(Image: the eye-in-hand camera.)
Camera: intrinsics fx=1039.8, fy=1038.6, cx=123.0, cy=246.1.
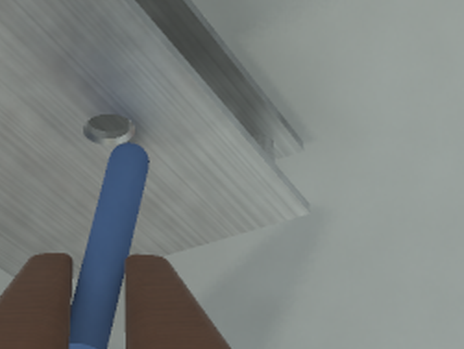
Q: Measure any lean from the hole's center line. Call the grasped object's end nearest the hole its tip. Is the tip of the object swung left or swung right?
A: It's swung right.
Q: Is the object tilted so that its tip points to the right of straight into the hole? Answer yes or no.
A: yes
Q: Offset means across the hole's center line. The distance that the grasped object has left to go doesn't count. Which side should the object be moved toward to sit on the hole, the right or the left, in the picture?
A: left
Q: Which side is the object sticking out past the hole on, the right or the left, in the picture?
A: right
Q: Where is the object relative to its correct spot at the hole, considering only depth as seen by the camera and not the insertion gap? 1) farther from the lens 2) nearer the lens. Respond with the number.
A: 1
